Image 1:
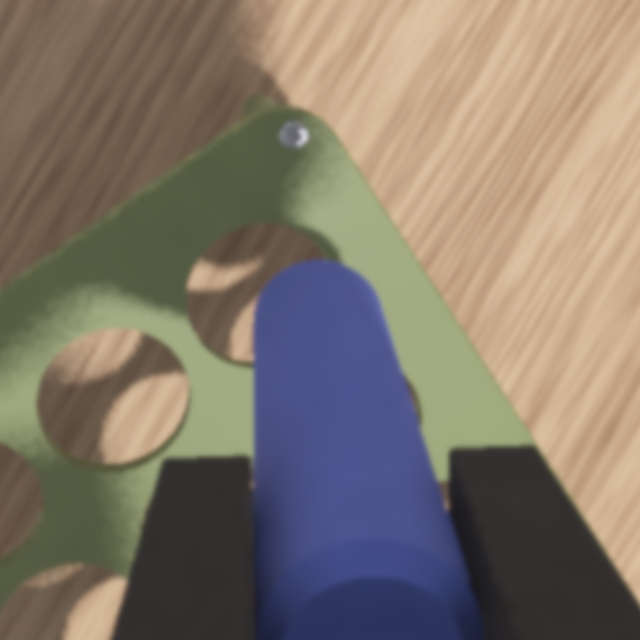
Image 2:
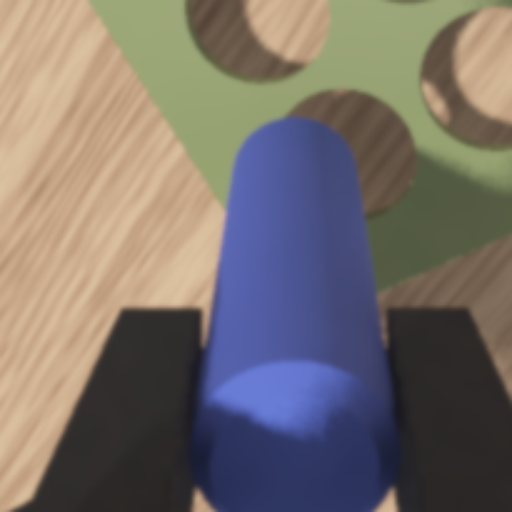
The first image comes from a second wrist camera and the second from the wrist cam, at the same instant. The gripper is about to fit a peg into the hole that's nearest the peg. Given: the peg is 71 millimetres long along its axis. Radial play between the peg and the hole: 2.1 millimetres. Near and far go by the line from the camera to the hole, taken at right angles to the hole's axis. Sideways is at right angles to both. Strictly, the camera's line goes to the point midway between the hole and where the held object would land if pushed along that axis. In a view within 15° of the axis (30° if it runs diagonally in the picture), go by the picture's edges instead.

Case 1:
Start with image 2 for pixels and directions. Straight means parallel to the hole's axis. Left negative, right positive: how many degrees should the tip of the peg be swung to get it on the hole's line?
9.5°
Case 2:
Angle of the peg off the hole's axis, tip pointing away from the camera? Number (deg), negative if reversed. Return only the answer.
6.0
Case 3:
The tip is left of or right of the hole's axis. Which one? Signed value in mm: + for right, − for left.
-6.0
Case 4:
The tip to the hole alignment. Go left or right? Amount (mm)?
6.0 mm right
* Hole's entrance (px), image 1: [261, 296]
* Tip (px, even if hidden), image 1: [317, 316]
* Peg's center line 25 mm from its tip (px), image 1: [329, 395]
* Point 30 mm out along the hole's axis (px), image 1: [310, 373]
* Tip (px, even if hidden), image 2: [294, 171]
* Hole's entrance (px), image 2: [344, 156]
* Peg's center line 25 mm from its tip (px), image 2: [294, 241]
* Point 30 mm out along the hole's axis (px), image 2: [310, 241]
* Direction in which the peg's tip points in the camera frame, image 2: [0.00, -0.28, 0.96]
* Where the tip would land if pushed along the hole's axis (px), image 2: [305, 149]
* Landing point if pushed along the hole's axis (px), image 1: [302, 297]
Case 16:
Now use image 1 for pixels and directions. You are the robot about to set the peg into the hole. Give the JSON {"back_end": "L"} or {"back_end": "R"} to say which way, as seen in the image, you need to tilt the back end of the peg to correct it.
{"back_end": "R"}
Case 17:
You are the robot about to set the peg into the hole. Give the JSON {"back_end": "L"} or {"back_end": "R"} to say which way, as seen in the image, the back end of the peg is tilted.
{"back_end": "L"}
